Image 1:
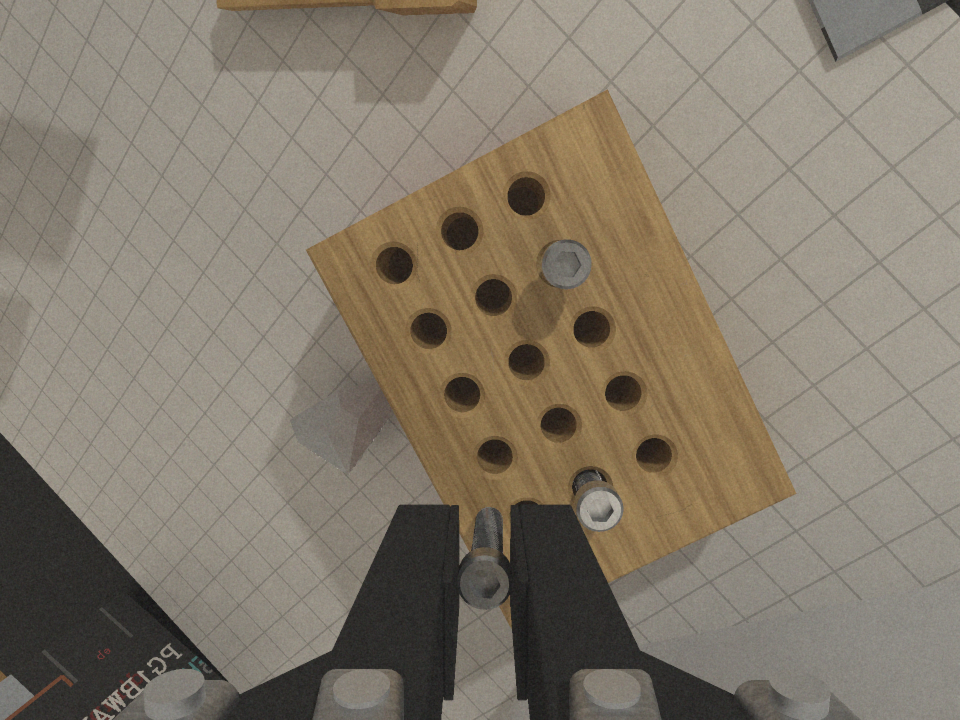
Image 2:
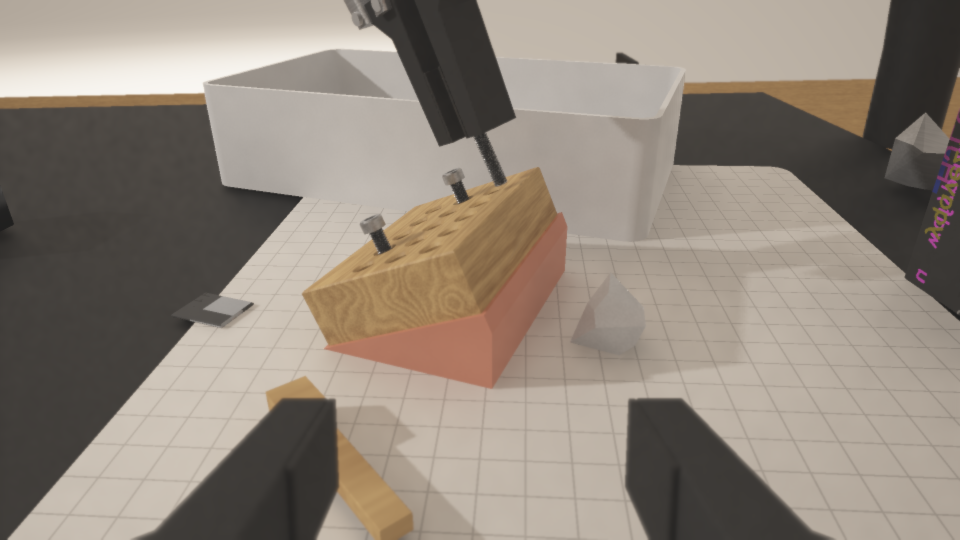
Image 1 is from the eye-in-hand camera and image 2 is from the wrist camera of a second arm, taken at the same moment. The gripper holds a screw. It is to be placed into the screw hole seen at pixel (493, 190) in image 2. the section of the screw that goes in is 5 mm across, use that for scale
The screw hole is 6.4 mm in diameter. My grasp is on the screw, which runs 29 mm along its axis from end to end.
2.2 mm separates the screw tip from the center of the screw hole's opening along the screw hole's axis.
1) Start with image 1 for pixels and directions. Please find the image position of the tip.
(489, 519)

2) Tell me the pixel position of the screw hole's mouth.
(527, 518)

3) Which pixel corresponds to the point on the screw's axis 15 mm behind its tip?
(487, 548)

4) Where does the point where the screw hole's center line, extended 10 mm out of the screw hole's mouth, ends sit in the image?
(530, 540)

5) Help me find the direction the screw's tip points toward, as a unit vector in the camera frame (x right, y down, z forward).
[0.03, -0.09, 1.00]

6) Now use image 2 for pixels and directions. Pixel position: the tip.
(501, 183)

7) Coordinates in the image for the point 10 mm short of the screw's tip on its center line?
(489, 157)

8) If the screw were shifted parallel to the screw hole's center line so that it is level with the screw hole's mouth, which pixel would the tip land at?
(503, 189)

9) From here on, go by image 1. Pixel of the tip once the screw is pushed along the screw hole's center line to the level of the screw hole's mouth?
(489, 515)

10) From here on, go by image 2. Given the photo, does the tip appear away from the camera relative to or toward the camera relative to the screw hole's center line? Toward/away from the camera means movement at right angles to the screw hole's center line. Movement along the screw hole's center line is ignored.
Toward

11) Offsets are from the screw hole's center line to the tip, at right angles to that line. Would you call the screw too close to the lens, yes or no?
Yes

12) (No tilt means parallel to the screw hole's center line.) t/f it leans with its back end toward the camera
true

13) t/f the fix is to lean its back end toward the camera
false
